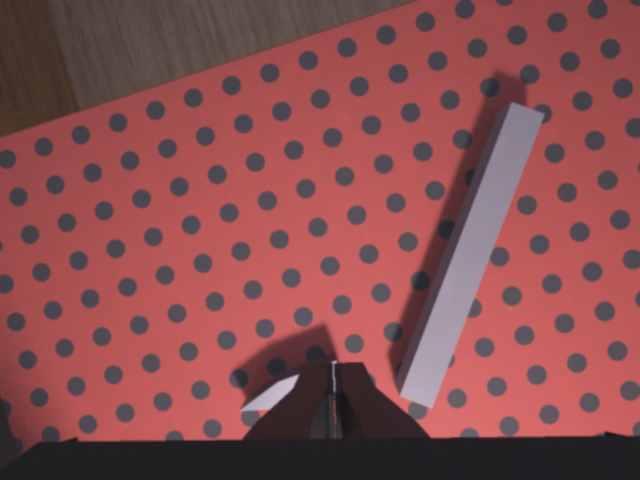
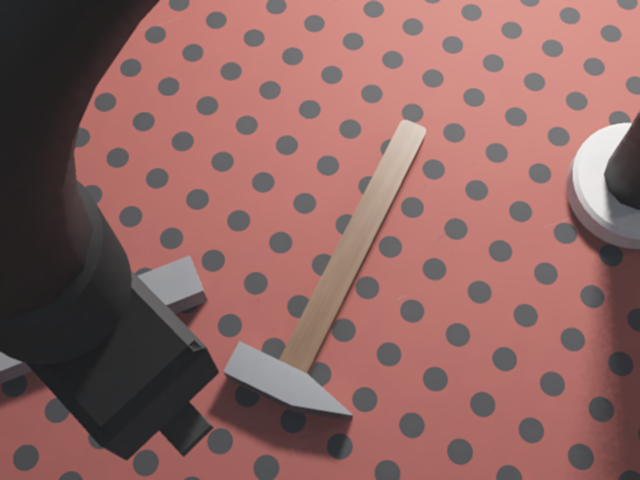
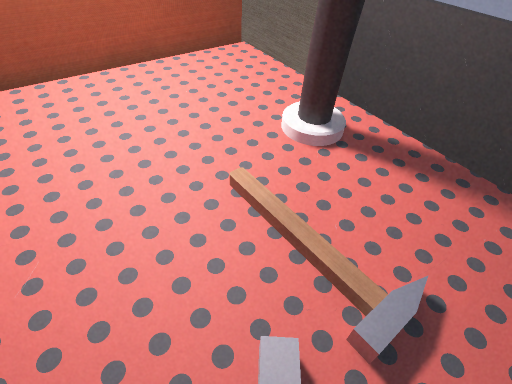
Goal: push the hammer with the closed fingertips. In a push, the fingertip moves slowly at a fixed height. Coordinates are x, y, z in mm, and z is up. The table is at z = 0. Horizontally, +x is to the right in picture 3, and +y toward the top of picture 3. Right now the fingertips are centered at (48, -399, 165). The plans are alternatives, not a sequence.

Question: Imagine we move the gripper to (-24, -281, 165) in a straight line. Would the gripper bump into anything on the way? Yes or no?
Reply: No

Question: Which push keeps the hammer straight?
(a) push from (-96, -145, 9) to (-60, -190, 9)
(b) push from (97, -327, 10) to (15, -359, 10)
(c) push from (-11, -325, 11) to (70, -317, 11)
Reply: (a)
